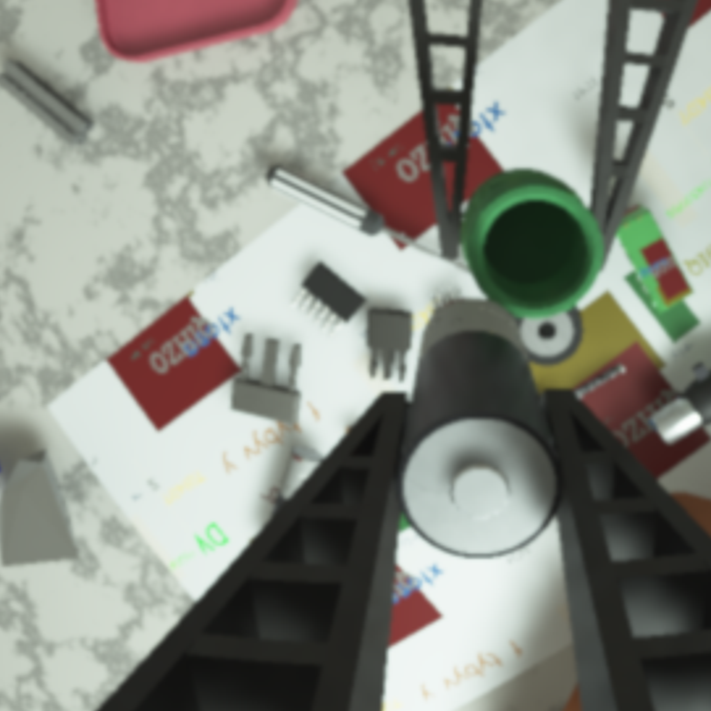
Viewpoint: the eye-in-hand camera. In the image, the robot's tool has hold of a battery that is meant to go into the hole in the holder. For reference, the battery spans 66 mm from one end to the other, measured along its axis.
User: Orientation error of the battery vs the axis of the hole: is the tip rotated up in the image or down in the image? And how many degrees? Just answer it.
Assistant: 1° up

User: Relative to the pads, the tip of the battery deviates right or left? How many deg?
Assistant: 1° left

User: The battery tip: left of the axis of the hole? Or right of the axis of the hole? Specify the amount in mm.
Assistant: 12 mm left

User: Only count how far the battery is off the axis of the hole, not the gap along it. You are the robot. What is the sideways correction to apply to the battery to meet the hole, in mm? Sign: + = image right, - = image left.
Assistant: +12 mm

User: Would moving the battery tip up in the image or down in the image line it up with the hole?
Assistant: up

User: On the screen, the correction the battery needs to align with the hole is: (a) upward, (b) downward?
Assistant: (a) upward

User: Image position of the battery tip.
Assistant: (471, 346)

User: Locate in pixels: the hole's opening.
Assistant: (535, 252)

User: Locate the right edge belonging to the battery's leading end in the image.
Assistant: (522, 345)

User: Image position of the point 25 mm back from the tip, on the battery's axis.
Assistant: (473, 385)

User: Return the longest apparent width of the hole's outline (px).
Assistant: 106

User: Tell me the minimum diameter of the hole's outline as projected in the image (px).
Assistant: 103

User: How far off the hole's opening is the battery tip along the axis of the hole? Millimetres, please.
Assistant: Unclear from nearly end-on: probably 0 to 6 mm. A look from the side would help.

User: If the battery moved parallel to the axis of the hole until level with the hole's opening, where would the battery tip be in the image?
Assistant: (471, 345)
